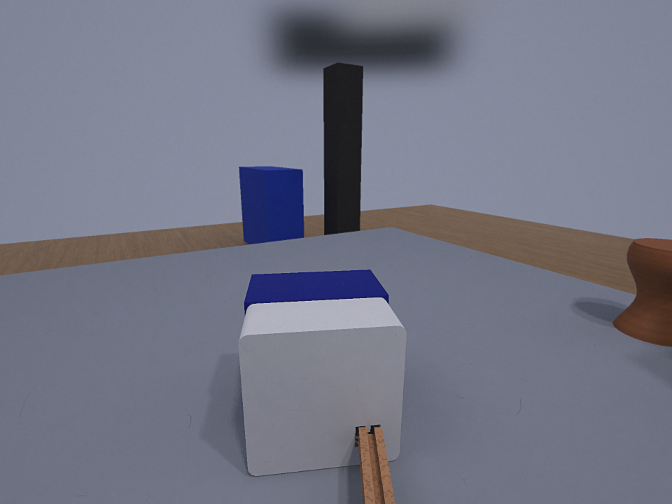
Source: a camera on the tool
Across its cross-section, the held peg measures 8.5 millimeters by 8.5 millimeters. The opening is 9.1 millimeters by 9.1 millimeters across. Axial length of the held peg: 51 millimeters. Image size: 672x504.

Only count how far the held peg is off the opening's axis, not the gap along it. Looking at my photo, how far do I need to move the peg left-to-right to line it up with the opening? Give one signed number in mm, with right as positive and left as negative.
-1 mm

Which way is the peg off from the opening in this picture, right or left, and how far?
Right, 1 mm

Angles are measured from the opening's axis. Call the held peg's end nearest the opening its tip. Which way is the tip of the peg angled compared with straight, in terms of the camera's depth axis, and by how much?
Away from the camera, 4.5°

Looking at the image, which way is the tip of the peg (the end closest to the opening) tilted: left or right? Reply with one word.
right

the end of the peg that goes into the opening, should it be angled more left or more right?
left

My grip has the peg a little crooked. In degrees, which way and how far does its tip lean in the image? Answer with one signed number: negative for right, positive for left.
-6.8°
